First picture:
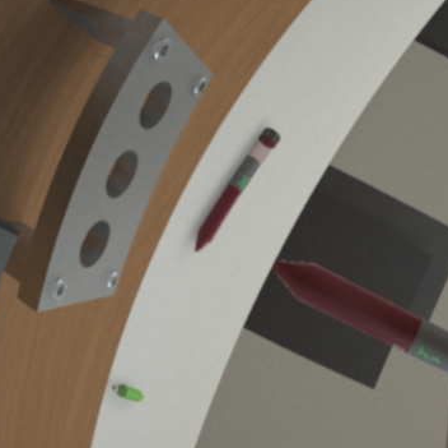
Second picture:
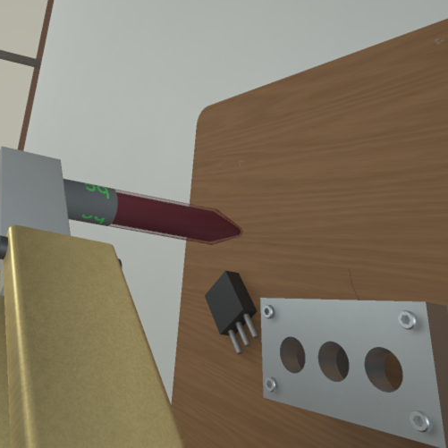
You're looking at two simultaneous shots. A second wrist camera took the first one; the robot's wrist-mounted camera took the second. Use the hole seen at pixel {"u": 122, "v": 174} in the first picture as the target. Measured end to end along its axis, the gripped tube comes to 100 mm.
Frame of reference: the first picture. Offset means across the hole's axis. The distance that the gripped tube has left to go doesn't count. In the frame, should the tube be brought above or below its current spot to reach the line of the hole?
Above
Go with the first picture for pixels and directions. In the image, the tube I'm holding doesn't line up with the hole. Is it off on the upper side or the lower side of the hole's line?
lower
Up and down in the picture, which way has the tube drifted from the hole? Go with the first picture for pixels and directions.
Down
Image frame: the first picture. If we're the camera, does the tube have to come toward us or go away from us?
toward us
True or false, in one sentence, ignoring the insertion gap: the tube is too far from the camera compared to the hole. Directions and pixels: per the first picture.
True, it is too far from the camera.
